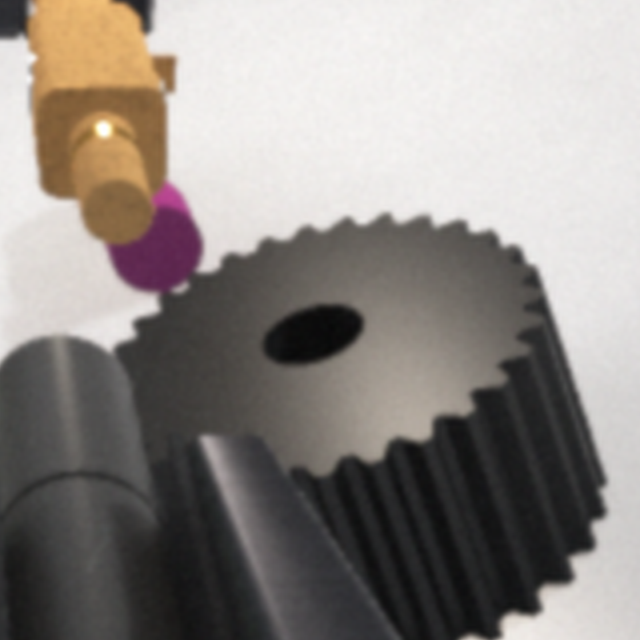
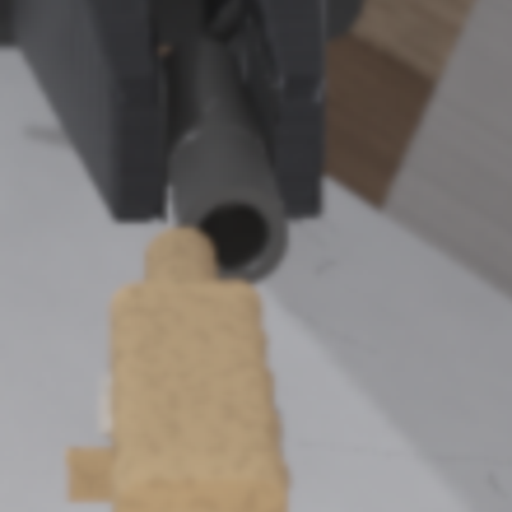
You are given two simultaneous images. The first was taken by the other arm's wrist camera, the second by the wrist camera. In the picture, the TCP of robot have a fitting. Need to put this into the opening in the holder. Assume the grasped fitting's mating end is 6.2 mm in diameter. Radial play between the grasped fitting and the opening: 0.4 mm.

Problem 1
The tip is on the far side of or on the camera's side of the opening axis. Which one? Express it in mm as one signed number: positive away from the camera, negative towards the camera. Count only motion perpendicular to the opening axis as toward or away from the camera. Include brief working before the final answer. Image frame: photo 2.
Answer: Photo 2: tip at (179, 257), opening at (233, 237)
Photo 1: tip at (117, 212), opening at (58, 398)
Let g be the gap along the axis, d the offset away from photo 2's camera, and s the offset to the right in photo 2
s ≈ -5.3 mm
In photo 2 it looks 0.7 mm out along the axis: 0.4 g + 0.91 d + 0.03 s = 0.7
In photo 1 it looks 14.3 mm out along the axis: 0.56 g - 0.79 d + 0.24 s = 14.3
Solving: g = 18.0 mm, d = -7.0 mm
Answer: -7.0

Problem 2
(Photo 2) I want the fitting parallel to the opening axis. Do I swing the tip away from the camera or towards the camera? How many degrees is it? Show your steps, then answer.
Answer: Tip at (179, 257)
30 mm back along its center line: (193, 442)
If it were straight, that would be at (204, 423)
The difference has a component of 16.8 px away from the camera
At about 12.09 px/mm, that's 16.8 / 12.09 = 1.4 mm
Its tail end leans asin(1.4 / 30) = 3° that way, so its tip points towards the camera
Answer: 3° away

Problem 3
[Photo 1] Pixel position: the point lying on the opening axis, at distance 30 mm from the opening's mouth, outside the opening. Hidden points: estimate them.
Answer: (31, 212)

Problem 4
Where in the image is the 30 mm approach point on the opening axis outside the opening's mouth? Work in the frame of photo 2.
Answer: (265, 381)

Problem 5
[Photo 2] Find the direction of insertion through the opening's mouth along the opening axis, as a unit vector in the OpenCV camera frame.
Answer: [-0.02, -0.32, 0.95]

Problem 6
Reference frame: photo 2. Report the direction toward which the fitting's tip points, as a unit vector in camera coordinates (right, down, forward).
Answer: [0.01, -0.37, 0.93]

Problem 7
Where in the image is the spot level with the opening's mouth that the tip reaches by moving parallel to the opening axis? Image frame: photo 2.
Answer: (167, 182)

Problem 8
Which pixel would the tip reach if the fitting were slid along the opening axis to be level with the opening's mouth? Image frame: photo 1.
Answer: (144, 326)
